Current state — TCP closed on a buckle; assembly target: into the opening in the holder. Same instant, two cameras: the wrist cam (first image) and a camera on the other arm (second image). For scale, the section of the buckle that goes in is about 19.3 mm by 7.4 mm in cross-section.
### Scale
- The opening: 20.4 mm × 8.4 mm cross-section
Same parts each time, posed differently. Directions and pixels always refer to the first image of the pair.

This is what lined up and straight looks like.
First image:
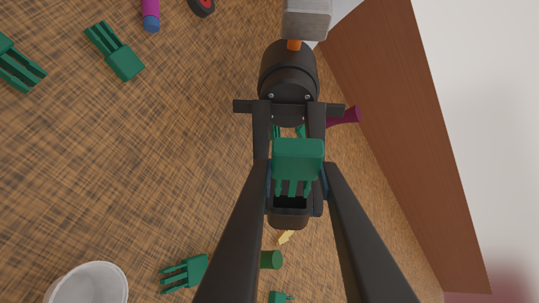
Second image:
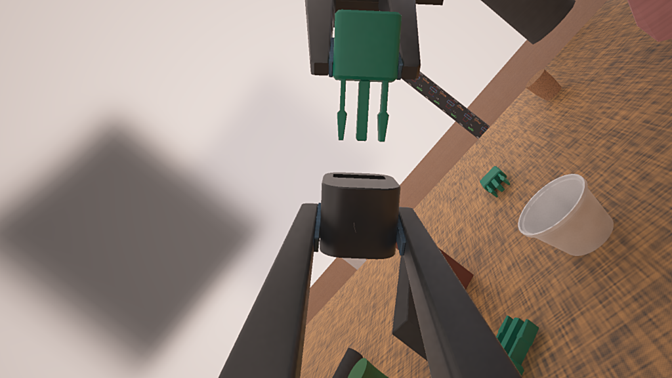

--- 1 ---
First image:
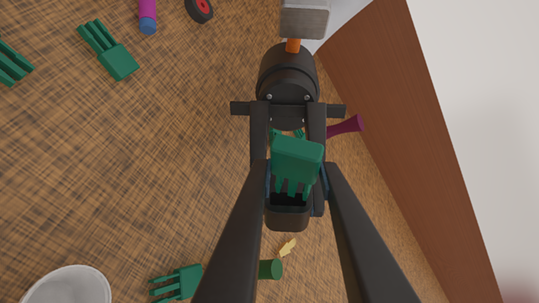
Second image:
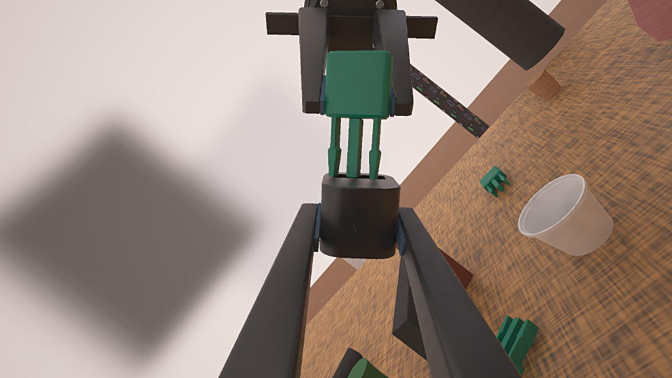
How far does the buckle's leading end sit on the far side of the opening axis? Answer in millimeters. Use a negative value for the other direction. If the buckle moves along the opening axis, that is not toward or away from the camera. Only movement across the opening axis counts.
5
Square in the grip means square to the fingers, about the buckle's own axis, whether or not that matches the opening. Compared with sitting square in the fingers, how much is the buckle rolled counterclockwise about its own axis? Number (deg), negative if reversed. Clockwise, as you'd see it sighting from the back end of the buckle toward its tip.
-15.6
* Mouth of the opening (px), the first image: (288, 199)

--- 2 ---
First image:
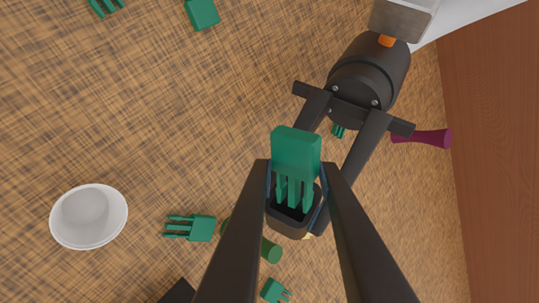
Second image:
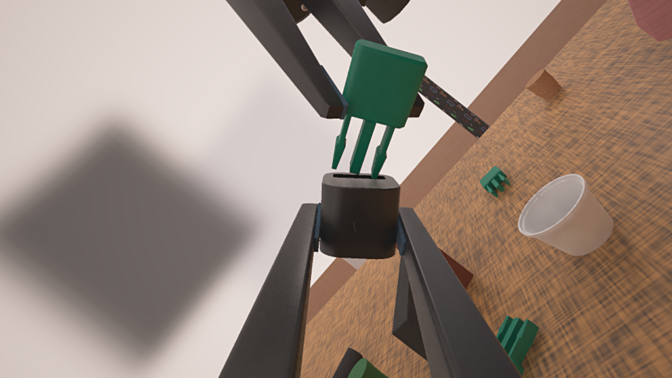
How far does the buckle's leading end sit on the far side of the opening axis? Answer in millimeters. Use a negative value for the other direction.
2
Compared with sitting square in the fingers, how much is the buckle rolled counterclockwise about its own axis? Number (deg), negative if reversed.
-27.5
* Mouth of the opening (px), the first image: (288, 208)

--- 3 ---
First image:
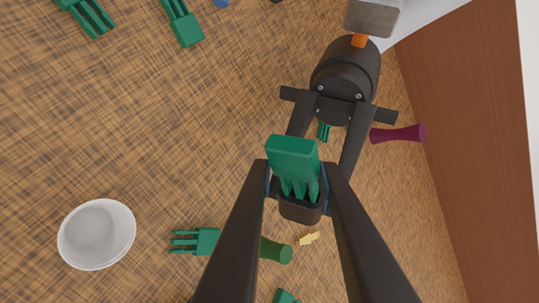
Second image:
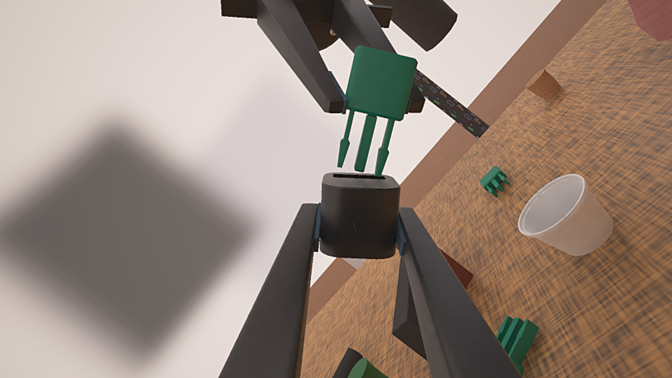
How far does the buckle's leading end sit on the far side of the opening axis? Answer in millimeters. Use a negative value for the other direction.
-2
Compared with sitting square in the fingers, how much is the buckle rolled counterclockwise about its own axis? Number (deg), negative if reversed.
-18.5
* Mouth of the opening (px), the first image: (302, 192)

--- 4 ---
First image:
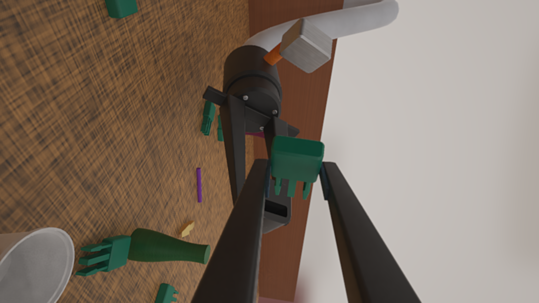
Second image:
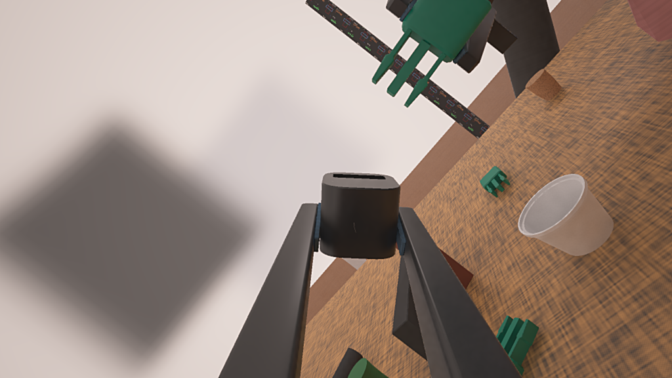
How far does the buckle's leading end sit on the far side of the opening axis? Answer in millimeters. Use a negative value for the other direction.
-11
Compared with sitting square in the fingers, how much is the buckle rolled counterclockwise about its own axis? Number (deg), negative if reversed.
-7.5
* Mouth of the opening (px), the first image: (275, 208)

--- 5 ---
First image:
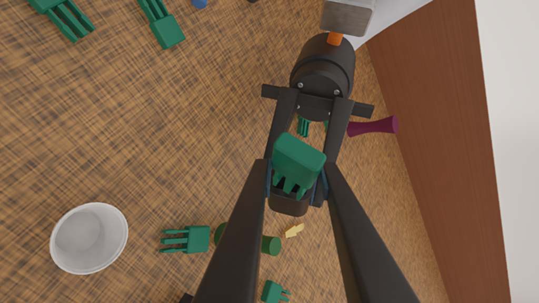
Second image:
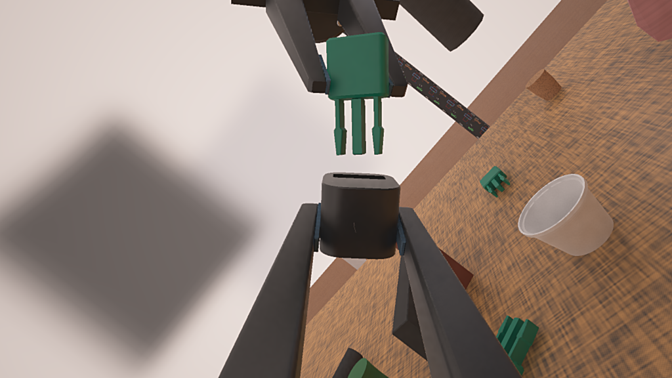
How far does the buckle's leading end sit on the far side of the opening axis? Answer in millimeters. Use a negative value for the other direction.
-6
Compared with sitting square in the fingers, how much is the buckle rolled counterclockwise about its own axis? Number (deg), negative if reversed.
-30.6
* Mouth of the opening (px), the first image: (290, 185)
